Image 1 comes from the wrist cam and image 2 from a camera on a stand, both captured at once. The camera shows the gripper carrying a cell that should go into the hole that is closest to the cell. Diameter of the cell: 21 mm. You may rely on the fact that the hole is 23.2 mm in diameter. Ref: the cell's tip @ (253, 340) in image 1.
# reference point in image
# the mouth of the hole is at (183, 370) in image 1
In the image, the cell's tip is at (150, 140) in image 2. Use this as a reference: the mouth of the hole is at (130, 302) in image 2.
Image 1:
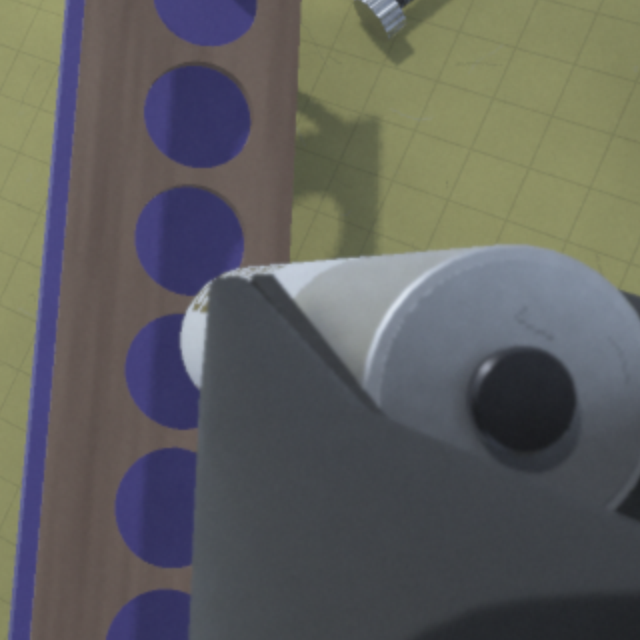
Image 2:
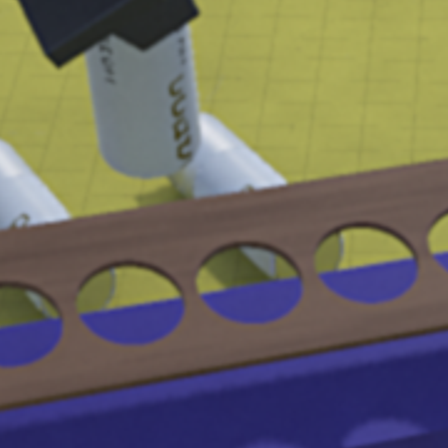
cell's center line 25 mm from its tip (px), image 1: (307, 352)
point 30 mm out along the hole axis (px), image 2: (140, 212)
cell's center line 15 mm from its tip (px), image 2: (143, 91)
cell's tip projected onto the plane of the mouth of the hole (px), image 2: (133, 298)
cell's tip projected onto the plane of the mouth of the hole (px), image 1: (178, 365)
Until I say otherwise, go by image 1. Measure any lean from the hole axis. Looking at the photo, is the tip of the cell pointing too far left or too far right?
It's pointing too far right.
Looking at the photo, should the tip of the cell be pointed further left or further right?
It should be pointed further left.
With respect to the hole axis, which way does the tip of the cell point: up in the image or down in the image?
up
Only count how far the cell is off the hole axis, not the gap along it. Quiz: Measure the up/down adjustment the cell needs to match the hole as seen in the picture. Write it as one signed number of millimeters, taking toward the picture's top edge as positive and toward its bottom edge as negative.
-1.0 mm
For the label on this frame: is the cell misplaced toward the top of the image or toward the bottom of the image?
Top
